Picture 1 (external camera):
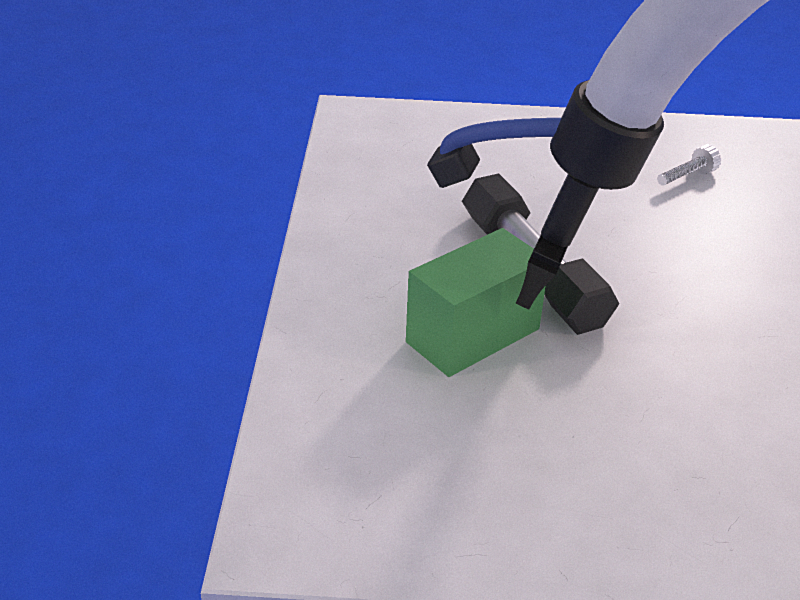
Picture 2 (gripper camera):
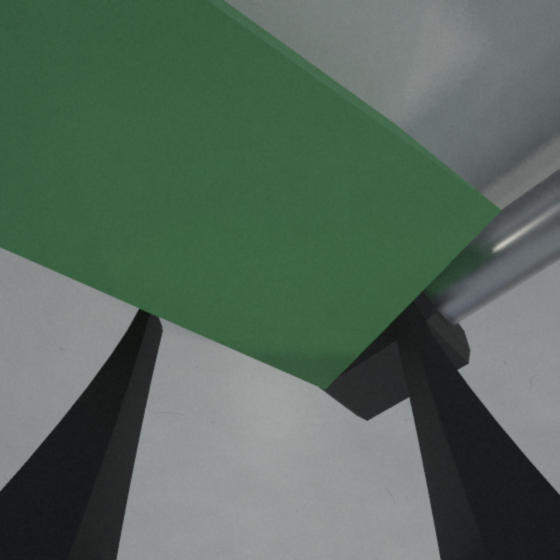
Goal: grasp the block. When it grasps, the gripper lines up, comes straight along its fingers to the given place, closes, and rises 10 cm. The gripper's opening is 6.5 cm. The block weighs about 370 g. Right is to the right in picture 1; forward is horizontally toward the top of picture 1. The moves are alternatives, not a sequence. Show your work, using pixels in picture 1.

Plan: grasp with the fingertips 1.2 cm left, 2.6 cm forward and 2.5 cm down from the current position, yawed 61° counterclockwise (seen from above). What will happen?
Open fingertips: (486, 268) and (541, 304)
Their height above the table: 3.1 cm
Way in: clear.
The fingers overlap it by 4.3 cm from their tips.
Width at the pads: 5.5 cm
Once gripped, the pads press on it head-on.
Weight: about 370 g
Center of mass: (476, 301)
The pads can hold that.
Answer: It's held firmly, and lifts cleanly.

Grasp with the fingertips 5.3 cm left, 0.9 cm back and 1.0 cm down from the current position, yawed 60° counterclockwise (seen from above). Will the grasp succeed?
Open fingertips: (440, 278) and (495, 316)
Their height above the table: 4.6 cm
Way in: clear.
The fingers overlap it by 3.0 cm from their tips.
Width at the pads: 5.5 cm
Once gripped, the pads press on it head-on.
Weight: about 370 g
Center of mass: (476, 301)
The pads can hold that.
Answer: Yes.
